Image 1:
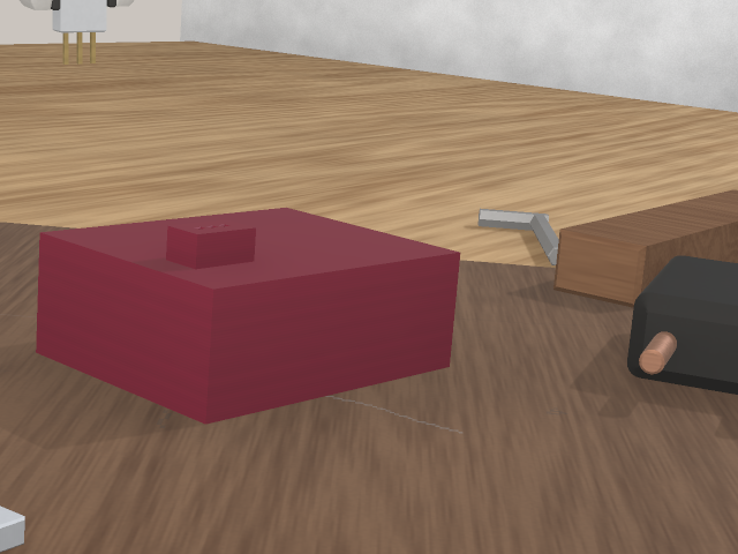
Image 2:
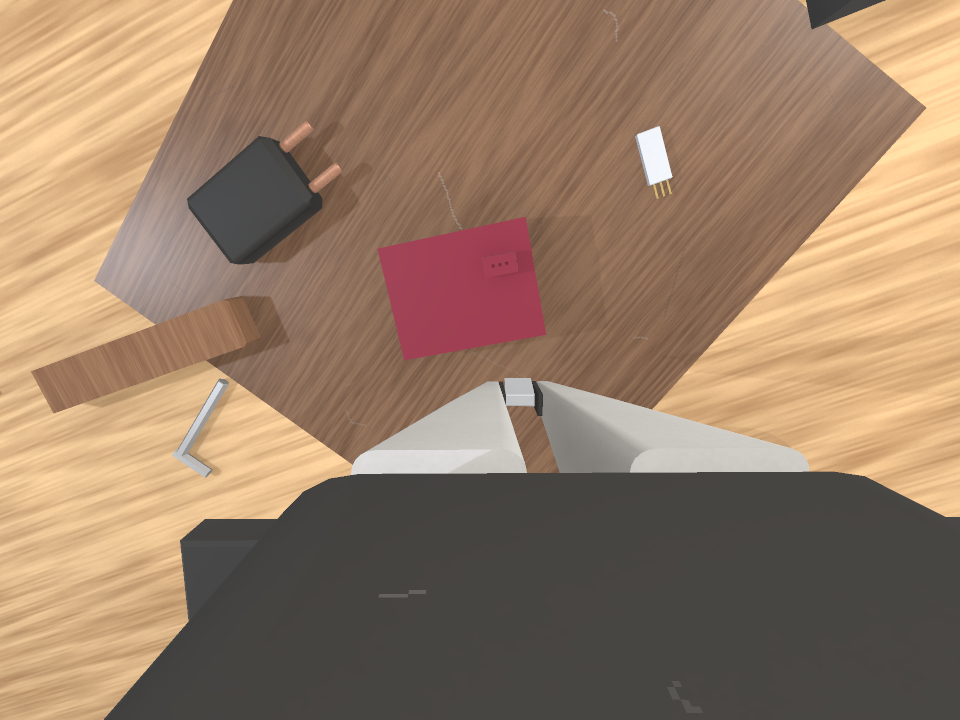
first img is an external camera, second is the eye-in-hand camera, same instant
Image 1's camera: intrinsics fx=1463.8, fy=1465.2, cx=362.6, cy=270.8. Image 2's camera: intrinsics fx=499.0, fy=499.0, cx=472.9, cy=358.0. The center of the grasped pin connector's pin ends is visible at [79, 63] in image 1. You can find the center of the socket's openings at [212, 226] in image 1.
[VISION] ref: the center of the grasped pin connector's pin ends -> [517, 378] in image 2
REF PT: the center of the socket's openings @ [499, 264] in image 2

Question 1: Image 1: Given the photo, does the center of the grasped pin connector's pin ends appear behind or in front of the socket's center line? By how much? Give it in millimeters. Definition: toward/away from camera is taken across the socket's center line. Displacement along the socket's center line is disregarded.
30 mm behind
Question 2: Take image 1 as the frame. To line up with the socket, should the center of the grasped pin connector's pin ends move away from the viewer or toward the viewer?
toward
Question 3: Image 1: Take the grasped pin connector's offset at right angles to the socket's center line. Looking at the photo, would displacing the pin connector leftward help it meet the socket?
No
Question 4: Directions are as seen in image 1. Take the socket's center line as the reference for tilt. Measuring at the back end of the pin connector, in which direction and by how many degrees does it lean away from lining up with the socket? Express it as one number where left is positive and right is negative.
+2°
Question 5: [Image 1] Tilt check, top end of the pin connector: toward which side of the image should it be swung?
Right
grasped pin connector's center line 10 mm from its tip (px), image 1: [79, 6]
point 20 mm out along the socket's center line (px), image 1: [219, 103]
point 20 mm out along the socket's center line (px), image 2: [496, 268]
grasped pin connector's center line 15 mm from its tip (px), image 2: [518, 390]
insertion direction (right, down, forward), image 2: [0.10, -0.23, 0.97]
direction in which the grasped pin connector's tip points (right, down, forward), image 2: [0.05, -0.22, 0.97]
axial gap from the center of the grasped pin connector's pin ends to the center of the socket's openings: 22 mm
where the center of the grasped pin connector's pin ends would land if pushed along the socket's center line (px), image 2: [517, 362]
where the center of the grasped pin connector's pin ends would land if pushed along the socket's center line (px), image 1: [74, 187]
